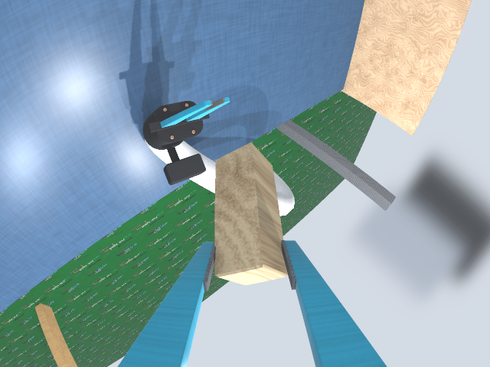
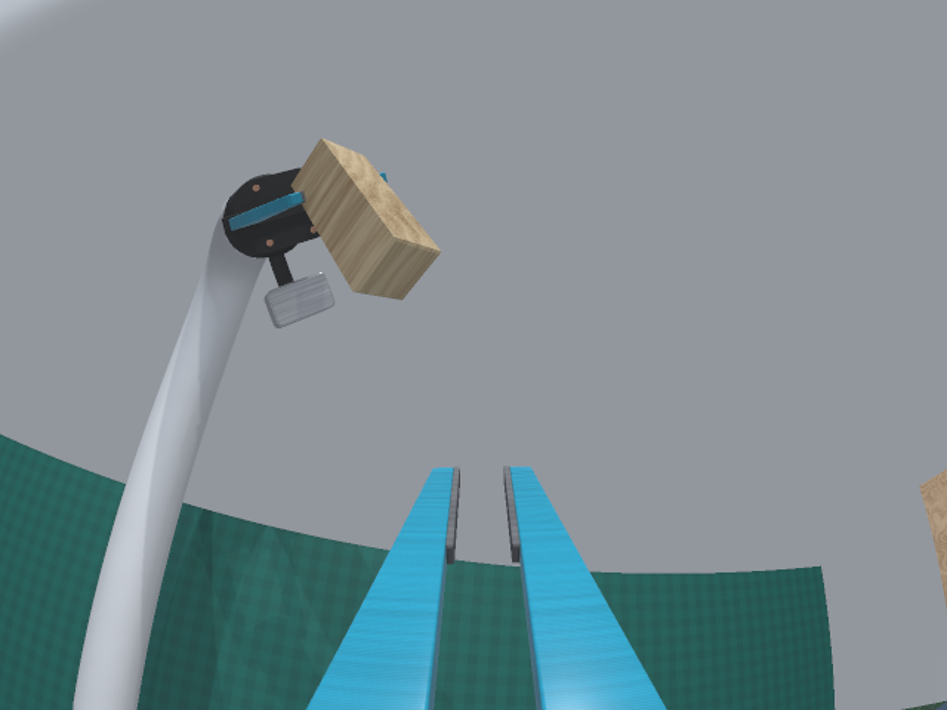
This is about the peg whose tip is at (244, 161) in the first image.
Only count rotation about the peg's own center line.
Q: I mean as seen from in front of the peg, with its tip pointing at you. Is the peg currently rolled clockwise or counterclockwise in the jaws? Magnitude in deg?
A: 32° clockwise
